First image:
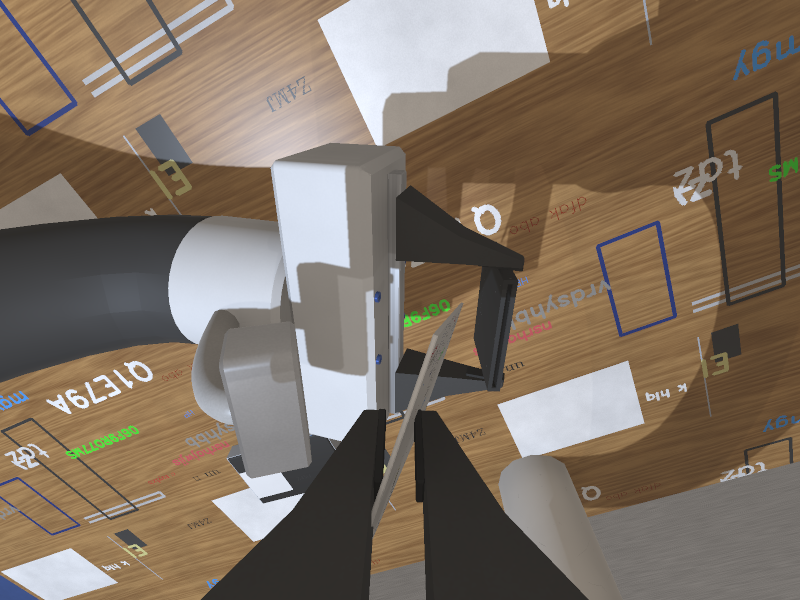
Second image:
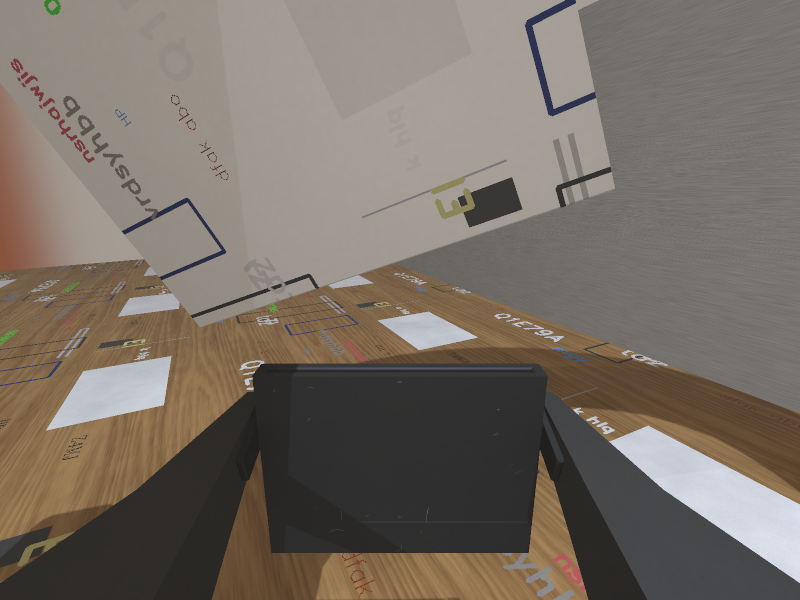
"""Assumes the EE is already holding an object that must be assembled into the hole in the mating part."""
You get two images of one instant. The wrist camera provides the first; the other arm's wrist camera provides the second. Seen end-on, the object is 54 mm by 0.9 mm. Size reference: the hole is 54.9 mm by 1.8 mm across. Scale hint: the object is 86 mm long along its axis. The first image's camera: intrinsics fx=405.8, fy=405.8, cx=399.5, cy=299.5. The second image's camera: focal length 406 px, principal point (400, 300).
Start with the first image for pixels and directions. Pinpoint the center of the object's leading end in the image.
(438, 369)
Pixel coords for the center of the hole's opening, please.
(501, 340)
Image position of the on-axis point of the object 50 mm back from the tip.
(417, 412)
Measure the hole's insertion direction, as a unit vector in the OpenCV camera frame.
[0.01, -0.48, 0.88]
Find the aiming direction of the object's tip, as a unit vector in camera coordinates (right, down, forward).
[0.20, -0.06, 0.98]
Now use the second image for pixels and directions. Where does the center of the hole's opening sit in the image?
(399, 369)
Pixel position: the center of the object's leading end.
(363, 272)
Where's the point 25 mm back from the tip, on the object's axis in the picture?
(237, 44)
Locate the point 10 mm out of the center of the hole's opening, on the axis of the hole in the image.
(399, 323)
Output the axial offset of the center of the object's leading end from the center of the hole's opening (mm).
26.7 mm
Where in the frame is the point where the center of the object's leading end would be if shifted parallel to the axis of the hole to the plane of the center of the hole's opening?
(368, 466)
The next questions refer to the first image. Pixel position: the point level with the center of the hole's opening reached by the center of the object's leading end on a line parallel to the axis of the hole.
(434, 331)
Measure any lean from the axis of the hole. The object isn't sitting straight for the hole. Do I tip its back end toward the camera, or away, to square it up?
Away
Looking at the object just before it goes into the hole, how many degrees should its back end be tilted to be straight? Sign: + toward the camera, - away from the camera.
-27°
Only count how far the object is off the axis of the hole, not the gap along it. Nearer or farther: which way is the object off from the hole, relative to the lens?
Nearer
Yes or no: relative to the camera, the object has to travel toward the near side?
No
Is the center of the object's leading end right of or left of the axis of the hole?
Left
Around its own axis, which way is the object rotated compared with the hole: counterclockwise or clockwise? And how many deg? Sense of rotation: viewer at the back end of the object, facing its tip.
Clockwise, 15°
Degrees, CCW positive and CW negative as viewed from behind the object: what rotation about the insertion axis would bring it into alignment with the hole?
15°
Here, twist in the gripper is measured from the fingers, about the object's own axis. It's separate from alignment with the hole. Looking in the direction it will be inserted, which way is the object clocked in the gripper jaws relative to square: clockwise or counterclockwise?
Clockwise
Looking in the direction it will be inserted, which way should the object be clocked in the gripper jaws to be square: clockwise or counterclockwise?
Counterclockwise
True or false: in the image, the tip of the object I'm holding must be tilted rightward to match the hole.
False
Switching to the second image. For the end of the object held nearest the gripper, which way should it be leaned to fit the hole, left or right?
right
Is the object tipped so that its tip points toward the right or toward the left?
Its tip points toward the right.
